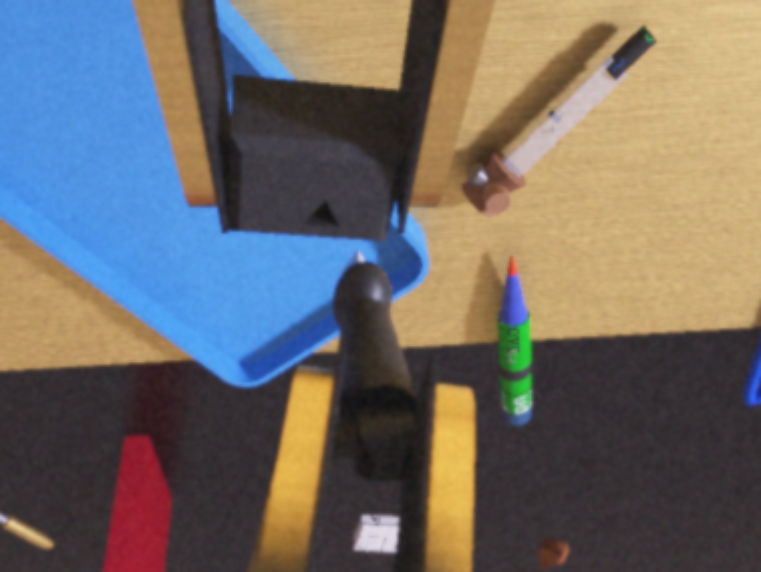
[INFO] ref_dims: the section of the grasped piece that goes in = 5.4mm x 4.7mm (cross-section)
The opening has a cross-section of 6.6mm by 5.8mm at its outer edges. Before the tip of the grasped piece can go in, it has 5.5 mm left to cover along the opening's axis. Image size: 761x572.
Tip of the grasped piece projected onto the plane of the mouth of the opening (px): [354, 239]
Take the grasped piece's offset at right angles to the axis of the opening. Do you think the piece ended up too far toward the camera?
No
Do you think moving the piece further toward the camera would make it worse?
No
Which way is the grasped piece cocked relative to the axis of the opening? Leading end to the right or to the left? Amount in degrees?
Left, 3.1°
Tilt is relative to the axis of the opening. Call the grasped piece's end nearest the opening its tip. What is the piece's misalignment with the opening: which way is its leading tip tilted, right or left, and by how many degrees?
Left, 3.1 degrees
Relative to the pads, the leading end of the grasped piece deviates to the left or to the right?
Left
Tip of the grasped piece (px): [356, 263]
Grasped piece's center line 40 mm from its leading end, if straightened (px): [368, 467]
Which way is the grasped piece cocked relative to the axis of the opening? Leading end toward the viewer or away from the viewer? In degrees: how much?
Away, 7.0°
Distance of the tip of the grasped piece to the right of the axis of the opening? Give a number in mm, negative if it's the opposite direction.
5.4
